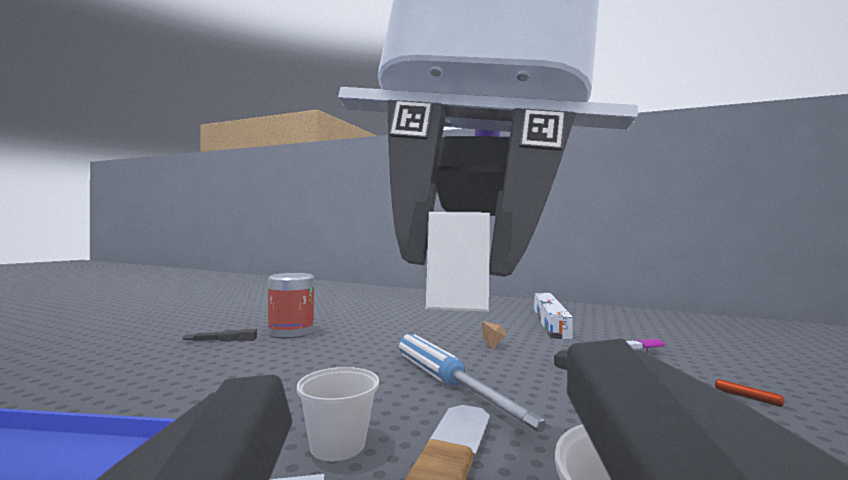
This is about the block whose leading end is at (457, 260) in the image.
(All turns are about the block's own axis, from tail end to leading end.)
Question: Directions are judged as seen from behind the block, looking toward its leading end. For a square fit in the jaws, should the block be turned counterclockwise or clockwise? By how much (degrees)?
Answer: 7° counterclockwise
